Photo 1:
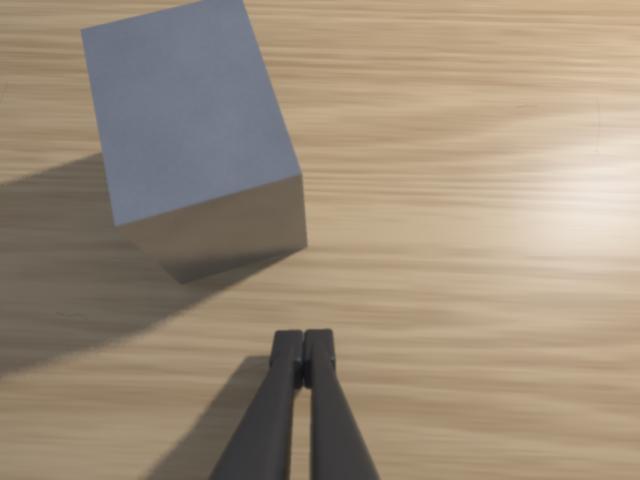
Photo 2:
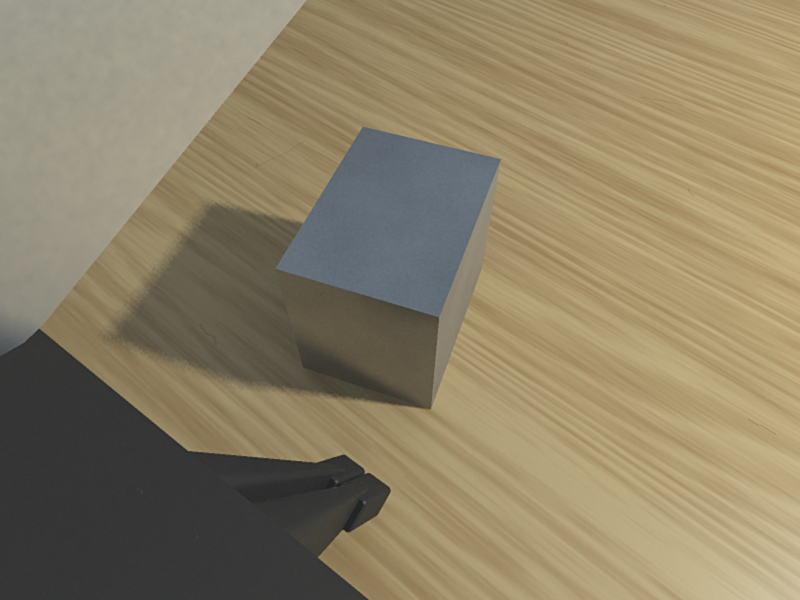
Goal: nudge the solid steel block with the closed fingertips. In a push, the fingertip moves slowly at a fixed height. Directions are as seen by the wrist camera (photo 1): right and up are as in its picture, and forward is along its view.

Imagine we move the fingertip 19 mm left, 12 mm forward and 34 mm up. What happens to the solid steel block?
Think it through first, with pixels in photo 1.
The push goes from (304, 343) to (248, 232).
In photo 1, it goes mostly up.
The center of mass is at (207, 151). Projected to the push's height, it's at (220, 179).
The push's line passes through the center of mass.
Pushing up, through the center of mass, slides it with almost no turn.
Answer: It slides along with almost no turn.
